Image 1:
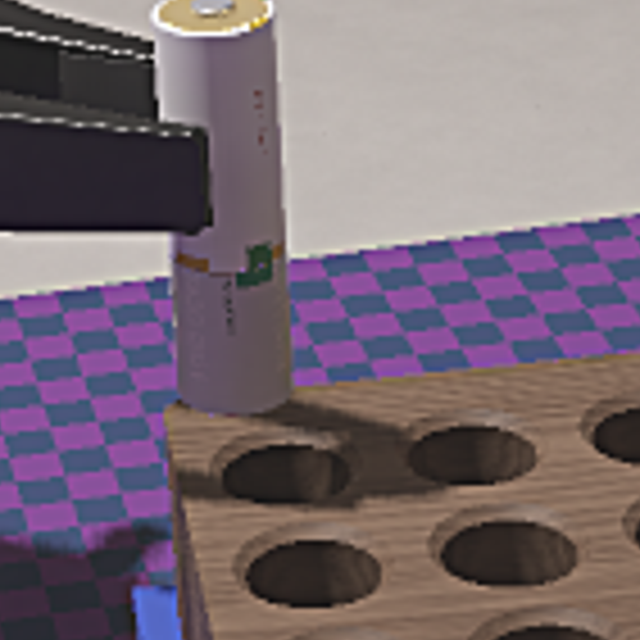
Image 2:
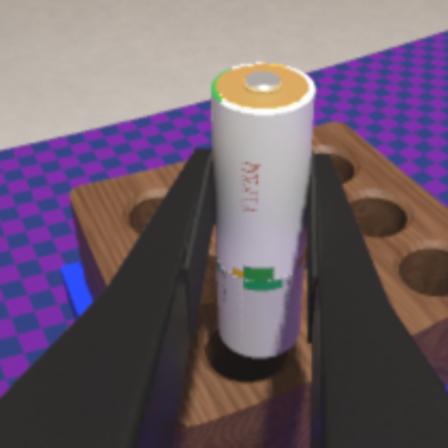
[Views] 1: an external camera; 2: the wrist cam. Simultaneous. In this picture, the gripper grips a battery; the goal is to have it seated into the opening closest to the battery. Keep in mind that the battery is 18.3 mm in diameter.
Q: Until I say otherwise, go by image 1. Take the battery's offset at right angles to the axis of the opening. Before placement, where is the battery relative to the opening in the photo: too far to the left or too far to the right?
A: It's too far to the left.
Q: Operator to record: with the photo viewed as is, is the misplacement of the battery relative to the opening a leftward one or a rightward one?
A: Leftward
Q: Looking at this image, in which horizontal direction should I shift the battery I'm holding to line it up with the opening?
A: To the right.
